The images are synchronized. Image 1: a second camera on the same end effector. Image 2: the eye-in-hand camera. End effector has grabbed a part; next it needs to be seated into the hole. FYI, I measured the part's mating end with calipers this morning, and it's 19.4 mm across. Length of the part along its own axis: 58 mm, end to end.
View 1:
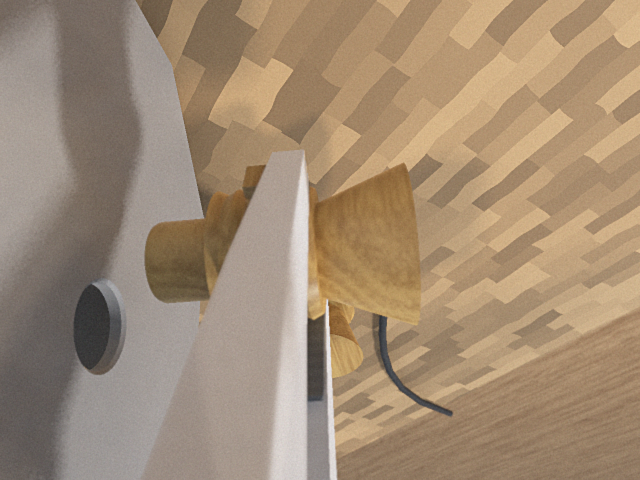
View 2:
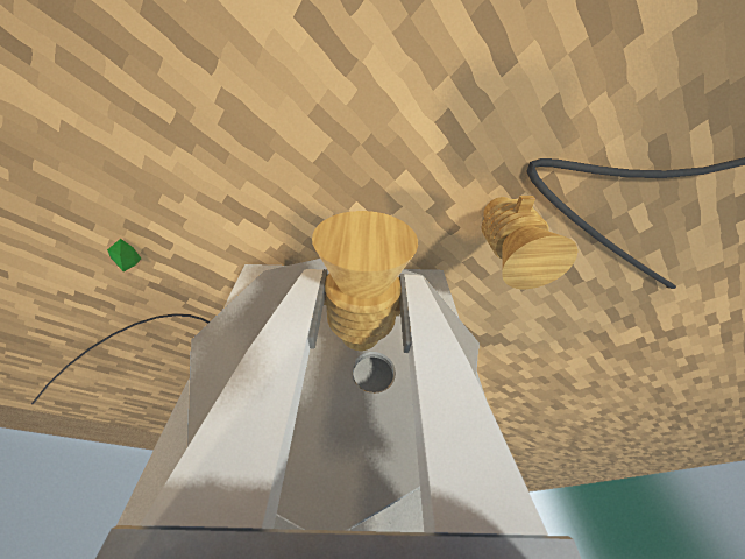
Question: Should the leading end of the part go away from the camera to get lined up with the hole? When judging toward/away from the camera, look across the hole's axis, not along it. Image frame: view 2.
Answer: no
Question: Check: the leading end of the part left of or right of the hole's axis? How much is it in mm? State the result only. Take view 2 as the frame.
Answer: left, 8.3 mm
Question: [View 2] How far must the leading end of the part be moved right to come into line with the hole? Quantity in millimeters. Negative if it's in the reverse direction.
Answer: +8.3
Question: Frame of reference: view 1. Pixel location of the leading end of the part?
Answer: x=162, y=262
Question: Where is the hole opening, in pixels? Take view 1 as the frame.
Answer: x=102, y=325
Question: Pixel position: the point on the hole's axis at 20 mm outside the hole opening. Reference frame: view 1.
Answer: x=185, y=321
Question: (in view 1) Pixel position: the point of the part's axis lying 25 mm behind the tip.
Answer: x=265, y=254
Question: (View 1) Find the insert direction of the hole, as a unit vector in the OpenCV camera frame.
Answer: [-0.99, 0.07, 0.09]
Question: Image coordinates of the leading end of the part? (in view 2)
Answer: x=360, y=334
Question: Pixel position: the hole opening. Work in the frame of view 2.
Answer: x=373, y=371
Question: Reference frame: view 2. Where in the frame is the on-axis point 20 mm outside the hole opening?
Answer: x=376, y=349
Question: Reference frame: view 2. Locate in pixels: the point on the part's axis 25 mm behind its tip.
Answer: x=362, y=301
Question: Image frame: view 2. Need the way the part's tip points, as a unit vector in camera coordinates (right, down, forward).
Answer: [-0.06, 0.73, 0.68]
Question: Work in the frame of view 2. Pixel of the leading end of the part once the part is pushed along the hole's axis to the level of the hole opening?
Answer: x=359, y=349
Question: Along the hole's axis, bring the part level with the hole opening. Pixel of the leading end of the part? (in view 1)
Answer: x=106, y=266
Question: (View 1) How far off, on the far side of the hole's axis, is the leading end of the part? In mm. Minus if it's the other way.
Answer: +2.2
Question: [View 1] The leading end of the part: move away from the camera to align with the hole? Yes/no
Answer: no
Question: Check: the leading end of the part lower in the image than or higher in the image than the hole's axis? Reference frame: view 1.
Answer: higher
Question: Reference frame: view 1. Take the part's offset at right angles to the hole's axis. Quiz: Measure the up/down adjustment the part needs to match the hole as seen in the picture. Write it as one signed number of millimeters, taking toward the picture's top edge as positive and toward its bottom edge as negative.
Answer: -13.9 mm
